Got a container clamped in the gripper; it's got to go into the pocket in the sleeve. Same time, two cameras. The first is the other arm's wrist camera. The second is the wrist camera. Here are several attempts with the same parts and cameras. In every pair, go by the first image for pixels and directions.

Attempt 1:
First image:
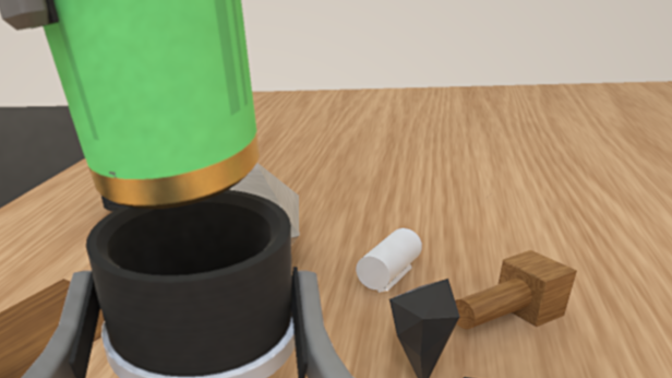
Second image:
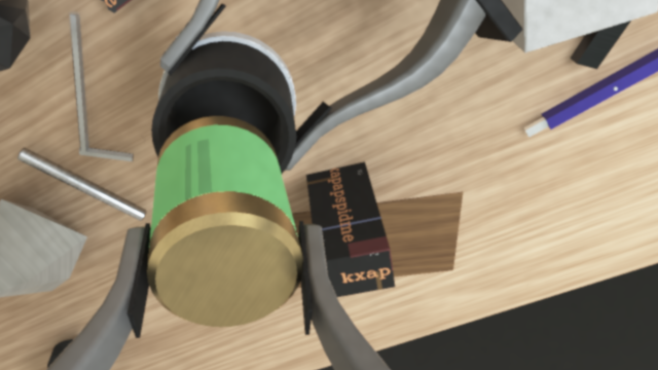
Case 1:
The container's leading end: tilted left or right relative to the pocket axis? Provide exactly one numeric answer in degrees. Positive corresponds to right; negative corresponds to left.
4.7
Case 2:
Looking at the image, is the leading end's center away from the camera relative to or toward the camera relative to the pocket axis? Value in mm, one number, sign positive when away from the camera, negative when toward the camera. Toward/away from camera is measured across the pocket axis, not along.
3.9
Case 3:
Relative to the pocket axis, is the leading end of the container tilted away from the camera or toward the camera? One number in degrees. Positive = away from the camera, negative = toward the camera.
3.3
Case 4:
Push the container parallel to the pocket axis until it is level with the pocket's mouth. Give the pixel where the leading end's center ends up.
[184, 221]
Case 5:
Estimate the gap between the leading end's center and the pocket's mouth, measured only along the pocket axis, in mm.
12.2 mm

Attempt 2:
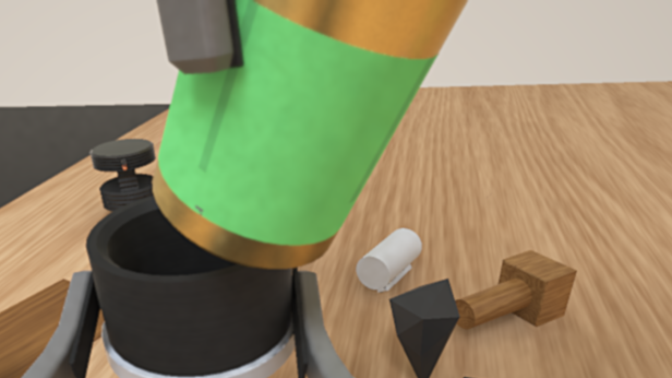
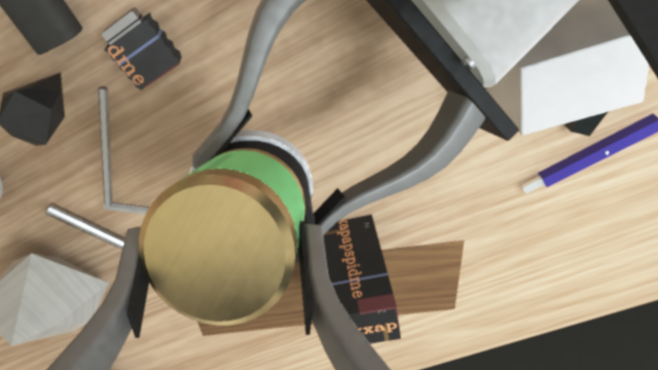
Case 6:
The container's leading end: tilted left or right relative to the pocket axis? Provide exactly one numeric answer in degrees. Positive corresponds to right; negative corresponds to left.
-20.4
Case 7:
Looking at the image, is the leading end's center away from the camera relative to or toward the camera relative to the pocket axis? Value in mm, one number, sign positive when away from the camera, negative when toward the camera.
-14.6
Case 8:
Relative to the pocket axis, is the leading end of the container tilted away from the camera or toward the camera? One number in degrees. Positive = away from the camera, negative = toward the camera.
12.6
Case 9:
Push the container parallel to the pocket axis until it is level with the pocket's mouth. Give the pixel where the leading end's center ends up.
[245, 253]
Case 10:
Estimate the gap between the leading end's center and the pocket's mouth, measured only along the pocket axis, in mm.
9.7 mm

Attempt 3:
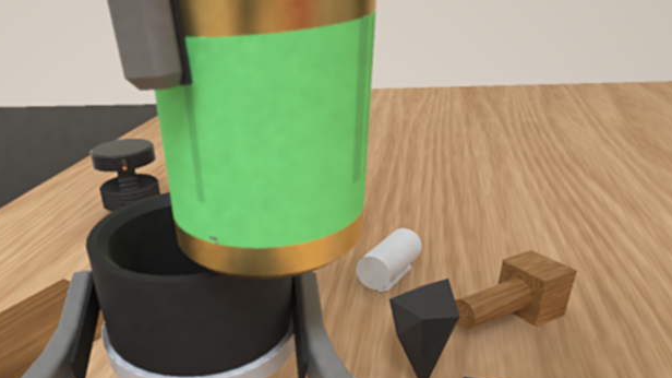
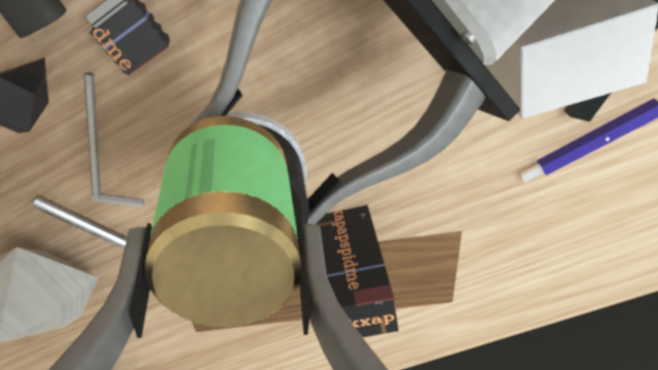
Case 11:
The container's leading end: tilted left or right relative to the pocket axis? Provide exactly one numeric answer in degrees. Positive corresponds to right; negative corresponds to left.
0.7
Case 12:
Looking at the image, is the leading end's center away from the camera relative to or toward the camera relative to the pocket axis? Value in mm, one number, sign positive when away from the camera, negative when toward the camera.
-14.6
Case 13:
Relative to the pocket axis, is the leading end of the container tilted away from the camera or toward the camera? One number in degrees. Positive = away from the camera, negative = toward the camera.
0.7
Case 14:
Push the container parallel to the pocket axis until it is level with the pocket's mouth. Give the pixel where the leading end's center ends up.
[269, 251]
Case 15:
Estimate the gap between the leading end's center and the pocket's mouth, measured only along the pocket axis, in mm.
3.8 mm

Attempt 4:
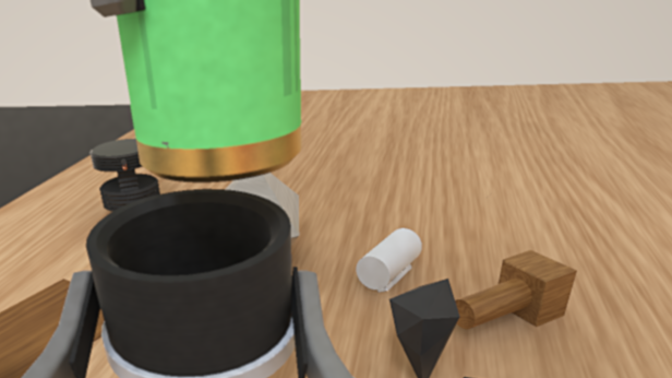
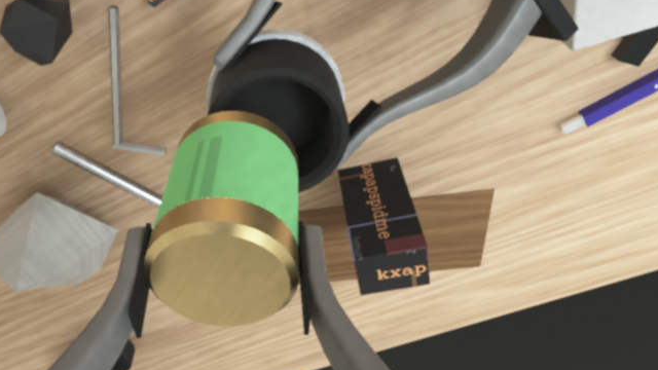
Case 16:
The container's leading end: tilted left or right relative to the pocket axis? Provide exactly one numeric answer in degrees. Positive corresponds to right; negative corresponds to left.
0.1
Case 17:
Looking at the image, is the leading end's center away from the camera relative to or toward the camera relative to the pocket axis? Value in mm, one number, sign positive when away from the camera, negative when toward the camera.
8.7
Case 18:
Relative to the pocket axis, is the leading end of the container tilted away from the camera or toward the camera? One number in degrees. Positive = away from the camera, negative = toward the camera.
-4.2
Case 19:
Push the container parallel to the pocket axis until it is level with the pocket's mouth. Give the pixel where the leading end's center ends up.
[225, 209]
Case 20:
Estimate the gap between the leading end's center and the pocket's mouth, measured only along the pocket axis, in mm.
12.4 mm

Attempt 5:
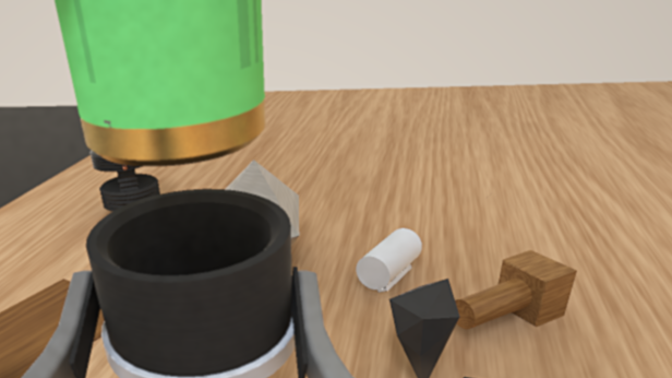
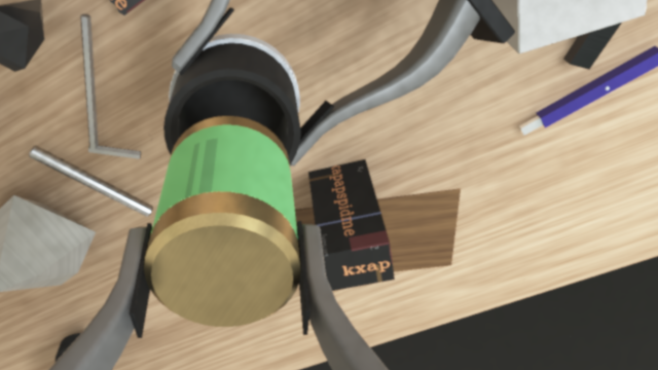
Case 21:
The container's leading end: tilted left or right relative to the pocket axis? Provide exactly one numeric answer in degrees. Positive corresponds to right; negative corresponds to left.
0.0
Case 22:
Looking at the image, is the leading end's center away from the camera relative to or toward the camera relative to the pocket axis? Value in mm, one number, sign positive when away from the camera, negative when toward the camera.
0.0
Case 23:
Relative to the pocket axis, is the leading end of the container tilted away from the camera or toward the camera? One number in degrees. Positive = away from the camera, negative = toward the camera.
0.0
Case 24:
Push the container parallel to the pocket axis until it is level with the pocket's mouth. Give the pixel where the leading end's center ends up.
[188, 228]
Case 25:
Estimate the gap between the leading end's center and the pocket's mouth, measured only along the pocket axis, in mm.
21.0 mm
